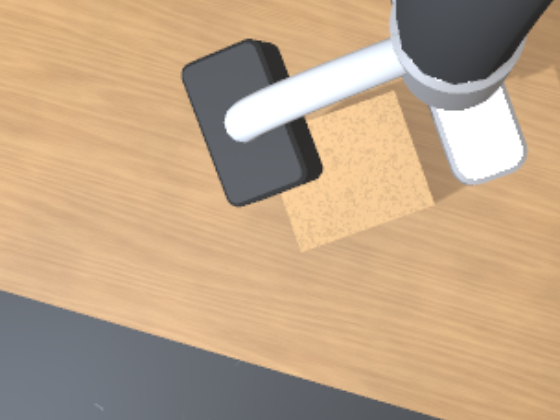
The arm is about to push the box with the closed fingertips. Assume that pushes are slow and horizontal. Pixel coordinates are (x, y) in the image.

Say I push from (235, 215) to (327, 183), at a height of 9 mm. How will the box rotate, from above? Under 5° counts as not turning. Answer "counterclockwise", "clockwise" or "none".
none
